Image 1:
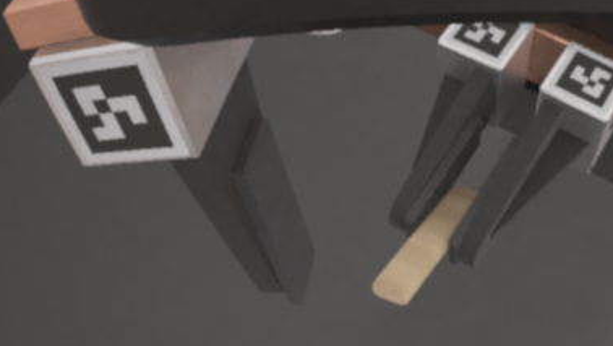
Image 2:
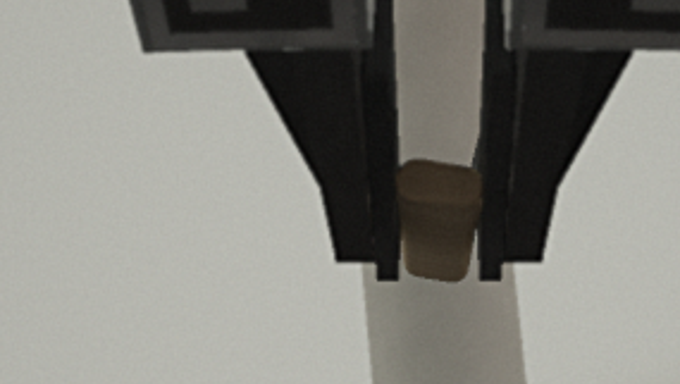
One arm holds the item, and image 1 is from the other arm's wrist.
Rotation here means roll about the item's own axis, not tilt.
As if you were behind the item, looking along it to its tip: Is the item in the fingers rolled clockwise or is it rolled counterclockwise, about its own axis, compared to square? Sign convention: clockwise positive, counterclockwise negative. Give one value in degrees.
+9.9
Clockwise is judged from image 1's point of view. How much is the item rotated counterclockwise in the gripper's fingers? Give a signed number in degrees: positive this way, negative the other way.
+9.9
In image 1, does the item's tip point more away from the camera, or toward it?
toward
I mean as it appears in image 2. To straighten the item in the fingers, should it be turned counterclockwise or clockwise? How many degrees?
9.9° counterclockwise
